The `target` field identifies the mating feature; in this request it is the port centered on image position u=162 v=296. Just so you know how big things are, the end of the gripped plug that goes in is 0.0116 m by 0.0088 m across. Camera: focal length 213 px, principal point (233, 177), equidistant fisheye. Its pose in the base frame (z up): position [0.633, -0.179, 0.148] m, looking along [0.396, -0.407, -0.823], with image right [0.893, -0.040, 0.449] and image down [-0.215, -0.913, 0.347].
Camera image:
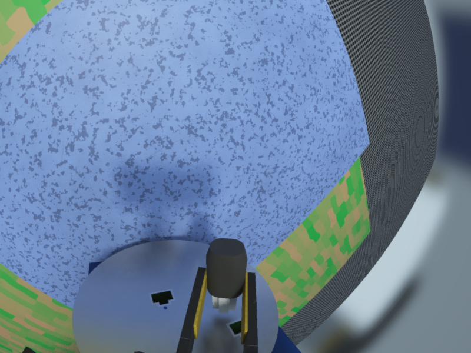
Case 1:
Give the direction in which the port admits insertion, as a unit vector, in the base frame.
[-0.14, -0.99, 0.00]
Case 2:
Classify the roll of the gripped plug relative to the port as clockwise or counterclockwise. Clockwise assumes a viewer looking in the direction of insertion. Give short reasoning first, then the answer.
Across its tip, its midline runs from (213, 303) to (235, 305)
Matched to the port, that would run from (214, 308) to (234, 300)
So it's rolled about 30° clockwise
=> clockwise
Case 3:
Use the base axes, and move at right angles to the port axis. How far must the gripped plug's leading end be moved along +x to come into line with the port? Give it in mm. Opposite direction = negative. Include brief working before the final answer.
Move right ≈ -33.9 mm, along [0.96, -0.13, 0.26]
Move to the far side ≈ 13.8 mm, along [0.26, -0.04, -0.97]
x: -33.9 × 0.96 + 13.8 × 0.26 = -29.0 mm
=> -29.0
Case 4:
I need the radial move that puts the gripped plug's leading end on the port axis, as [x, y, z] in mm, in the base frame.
[-28.9, 4.0, -22.1]
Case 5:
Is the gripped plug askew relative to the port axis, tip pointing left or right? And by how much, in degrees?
2 deg right
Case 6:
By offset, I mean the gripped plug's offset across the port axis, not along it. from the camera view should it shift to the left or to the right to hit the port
to the left
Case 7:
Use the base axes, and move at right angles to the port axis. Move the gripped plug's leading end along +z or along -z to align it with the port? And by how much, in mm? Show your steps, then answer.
Move right ≈ -33.9 mm, along [0.96, -0.13, 0.26]
Move to the far side ≈ 13.8 mm, along [0.26, -0.04, -0.97]
z: -33.9 × 0.26 + 13.8 × -0.97 = -22.2 mm
=> 22.2 mm -z
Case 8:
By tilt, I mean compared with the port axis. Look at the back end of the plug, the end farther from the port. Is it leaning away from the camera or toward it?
Toward it
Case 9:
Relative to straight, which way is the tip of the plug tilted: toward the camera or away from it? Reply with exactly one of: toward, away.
away
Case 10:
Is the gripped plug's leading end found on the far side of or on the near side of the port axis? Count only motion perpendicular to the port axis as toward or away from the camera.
near side
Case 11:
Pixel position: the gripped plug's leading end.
(224, 304)
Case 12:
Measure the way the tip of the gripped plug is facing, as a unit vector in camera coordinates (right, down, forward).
[-0.05, 0.92, 0.40]
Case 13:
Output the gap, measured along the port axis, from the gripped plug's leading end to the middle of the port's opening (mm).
8.8
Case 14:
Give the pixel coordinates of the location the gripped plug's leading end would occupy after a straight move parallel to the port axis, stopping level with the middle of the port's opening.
(223, 313)
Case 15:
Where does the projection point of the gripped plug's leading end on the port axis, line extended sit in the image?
(159, 287)
